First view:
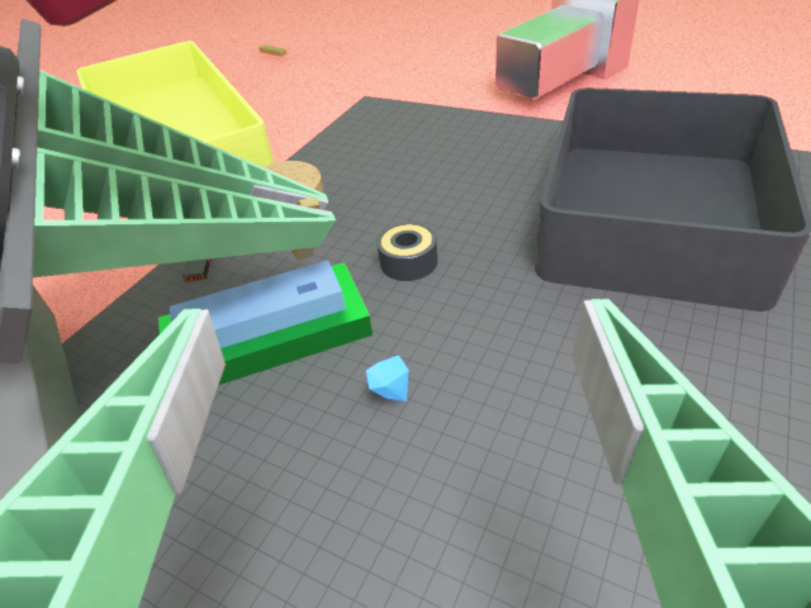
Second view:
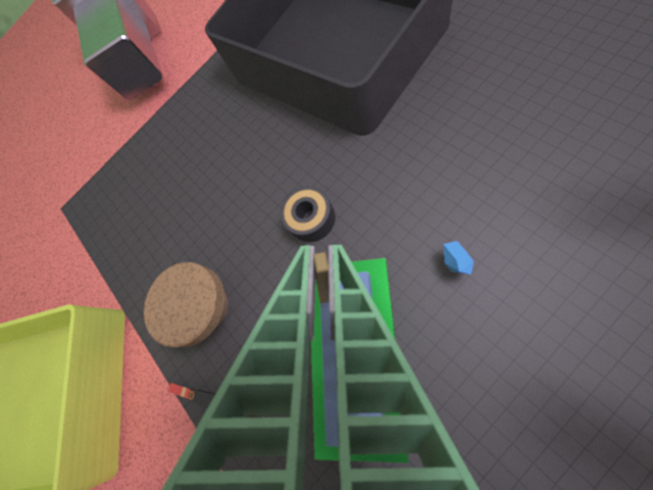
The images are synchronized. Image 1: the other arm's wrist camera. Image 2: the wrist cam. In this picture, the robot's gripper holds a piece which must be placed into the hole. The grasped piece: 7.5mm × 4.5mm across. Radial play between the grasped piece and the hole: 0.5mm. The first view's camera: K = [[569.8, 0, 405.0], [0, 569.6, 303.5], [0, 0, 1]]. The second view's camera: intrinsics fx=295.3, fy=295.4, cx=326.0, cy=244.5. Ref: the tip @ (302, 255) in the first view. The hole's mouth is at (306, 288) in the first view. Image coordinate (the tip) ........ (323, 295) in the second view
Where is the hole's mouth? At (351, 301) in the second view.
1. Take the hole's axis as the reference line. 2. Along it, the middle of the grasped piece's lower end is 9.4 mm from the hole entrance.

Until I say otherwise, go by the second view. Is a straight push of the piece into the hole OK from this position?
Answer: Not yet. Tilt the piece's back end 13° left and 14° down in the image, pivoting on its tip. Roll it 10° clockwise, as seen from its back end. Shift the piece 10.7 mm right and 2.0 mm down in the image. Then slide it straight in.

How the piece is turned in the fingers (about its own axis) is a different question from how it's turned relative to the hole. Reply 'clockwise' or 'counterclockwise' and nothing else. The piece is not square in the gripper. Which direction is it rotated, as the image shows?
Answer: counterclockwise

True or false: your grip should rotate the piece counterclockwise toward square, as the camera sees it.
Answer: False
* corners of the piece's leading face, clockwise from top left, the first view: (294, 254), (308, 250), (311, 256), (297, 259)
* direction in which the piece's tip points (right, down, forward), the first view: [-0.22, 0.62, 0.76]
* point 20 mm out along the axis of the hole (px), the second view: (342, 296)
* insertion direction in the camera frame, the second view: [0.25, 0.29, 0.92]
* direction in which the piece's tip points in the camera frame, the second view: [0.02, 0.53, 0.85]
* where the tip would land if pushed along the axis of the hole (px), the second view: (328, 298)
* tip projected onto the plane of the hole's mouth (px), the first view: (307, 272)

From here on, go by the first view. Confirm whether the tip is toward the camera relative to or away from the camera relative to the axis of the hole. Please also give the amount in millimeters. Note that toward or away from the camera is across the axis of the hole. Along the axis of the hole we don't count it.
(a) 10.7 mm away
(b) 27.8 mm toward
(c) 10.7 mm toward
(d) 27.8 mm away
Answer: a

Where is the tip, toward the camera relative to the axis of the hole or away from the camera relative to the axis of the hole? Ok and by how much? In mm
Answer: 10.7 mm away
